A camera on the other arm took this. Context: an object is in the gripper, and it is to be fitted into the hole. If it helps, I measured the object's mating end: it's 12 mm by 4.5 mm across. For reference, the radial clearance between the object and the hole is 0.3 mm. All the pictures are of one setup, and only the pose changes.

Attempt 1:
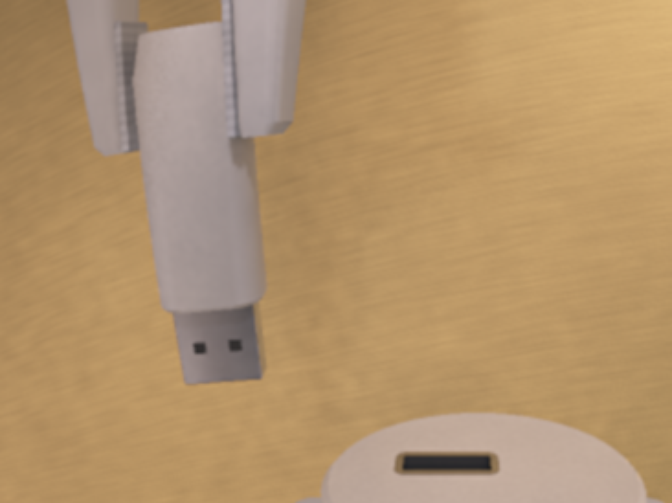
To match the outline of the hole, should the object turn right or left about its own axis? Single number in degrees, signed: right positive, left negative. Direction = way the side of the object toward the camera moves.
-4
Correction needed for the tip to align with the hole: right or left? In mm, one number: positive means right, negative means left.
31.1
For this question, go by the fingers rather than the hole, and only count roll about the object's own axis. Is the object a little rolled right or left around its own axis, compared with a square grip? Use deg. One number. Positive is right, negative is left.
18
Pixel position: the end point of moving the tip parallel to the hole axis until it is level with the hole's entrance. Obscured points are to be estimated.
[235, 446]

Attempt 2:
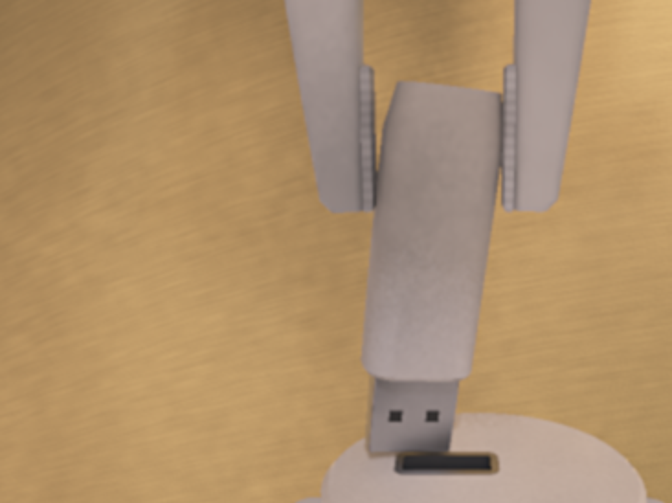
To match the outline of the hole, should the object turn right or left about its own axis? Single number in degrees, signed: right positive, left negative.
-14
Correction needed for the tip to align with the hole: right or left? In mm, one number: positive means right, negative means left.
5.7
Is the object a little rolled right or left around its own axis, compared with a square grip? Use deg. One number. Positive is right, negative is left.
14
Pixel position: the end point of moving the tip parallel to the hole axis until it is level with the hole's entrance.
[407, 453]

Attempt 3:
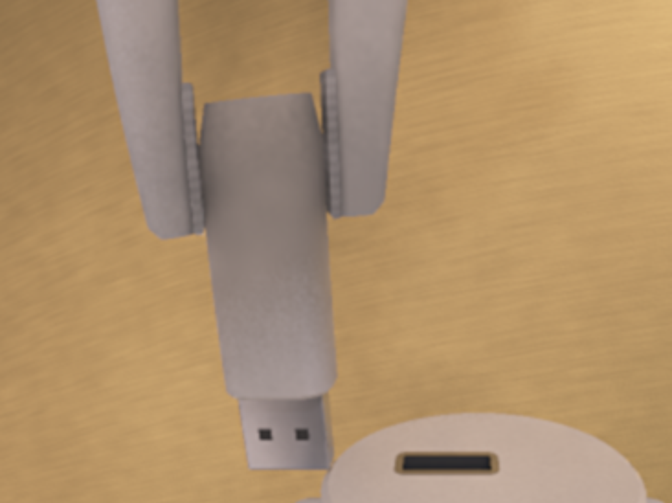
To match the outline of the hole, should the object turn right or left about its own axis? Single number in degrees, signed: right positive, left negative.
1
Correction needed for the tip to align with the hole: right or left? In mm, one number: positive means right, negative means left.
22.2
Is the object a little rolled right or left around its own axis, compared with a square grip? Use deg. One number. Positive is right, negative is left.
-18
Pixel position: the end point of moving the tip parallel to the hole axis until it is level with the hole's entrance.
[292, 466]

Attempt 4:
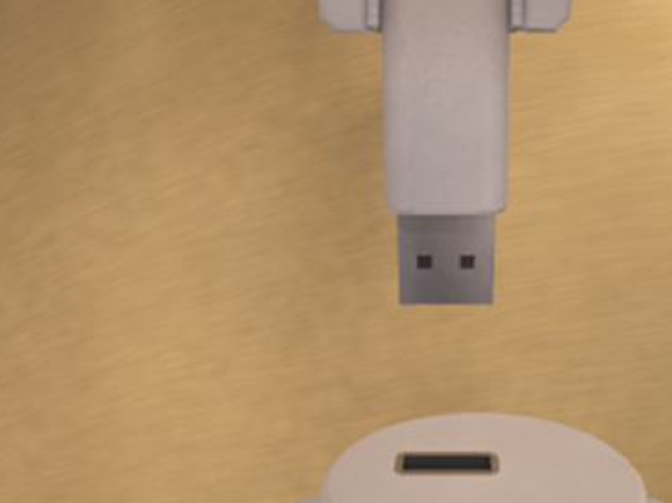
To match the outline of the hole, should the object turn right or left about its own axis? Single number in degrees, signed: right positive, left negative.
0
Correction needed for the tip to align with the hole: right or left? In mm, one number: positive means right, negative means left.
0.0
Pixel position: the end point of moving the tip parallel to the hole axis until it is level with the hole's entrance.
[446, 463]

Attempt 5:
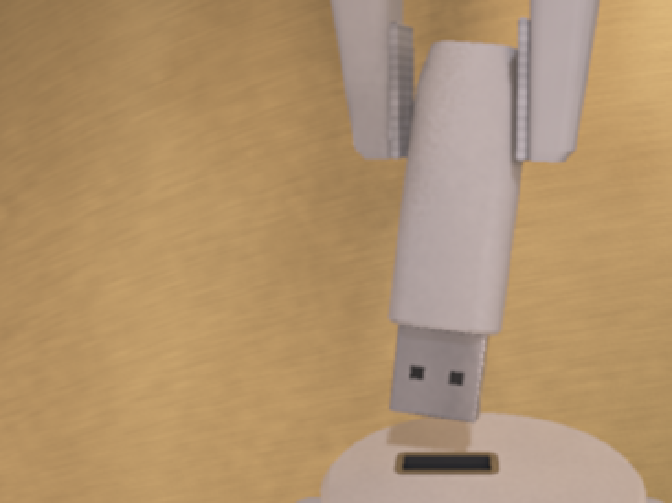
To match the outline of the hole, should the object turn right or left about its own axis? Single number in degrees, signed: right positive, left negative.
10
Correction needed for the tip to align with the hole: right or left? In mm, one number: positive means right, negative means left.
1.6
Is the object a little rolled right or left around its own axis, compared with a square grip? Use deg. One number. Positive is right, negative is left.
7
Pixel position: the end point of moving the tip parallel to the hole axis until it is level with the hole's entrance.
[435, 464]

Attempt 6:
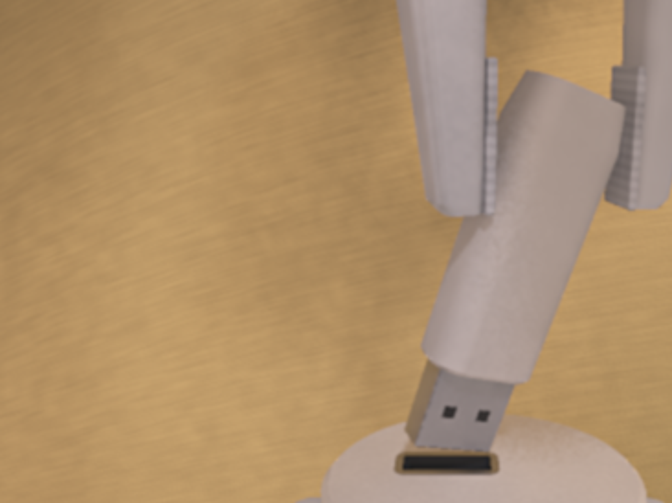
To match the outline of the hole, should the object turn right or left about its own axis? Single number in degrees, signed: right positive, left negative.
-25
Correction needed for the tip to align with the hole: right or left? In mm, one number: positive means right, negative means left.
0.0
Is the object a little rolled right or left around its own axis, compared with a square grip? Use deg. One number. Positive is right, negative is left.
4
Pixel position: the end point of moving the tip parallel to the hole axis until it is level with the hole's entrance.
[446, 464]

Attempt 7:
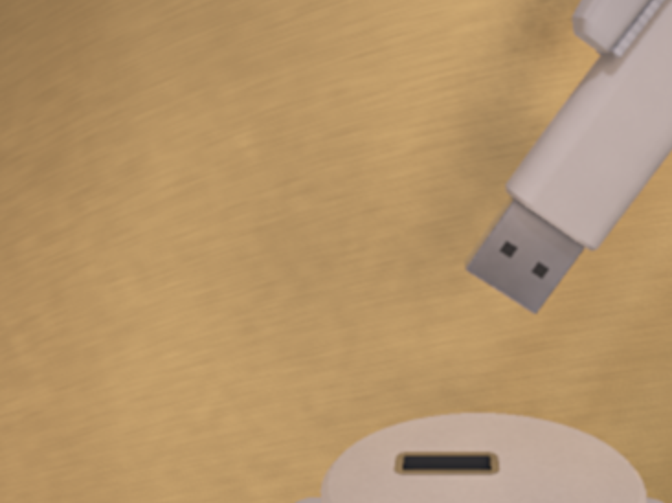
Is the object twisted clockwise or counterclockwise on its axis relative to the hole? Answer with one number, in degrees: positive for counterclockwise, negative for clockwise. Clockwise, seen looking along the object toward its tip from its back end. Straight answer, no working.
3
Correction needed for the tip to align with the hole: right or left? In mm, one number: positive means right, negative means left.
-7.1
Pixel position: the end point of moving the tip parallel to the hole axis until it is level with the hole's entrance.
[495, 439]

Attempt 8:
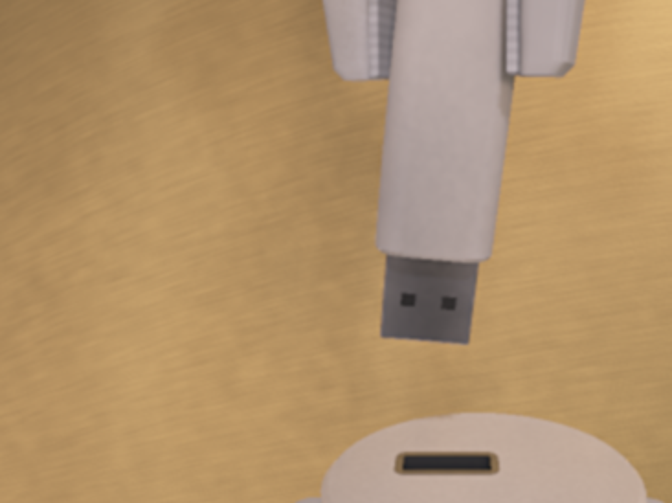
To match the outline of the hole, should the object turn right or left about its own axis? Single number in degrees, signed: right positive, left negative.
-2
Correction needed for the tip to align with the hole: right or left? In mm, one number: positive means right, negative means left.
2.9
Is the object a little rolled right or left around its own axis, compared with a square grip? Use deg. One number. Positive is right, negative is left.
23
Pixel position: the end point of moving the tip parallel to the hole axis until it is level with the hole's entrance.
[426, 454]
